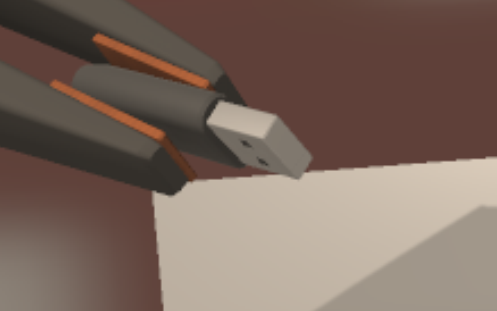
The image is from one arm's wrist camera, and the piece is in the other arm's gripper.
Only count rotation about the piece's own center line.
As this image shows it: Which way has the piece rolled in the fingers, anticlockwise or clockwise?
anticlockwise
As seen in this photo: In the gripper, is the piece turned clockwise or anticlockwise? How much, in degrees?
6° anticlockwise
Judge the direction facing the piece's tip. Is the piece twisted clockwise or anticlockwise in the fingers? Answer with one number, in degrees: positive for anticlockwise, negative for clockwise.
6
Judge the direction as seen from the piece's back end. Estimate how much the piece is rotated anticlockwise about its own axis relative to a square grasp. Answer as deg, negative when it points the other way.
-6
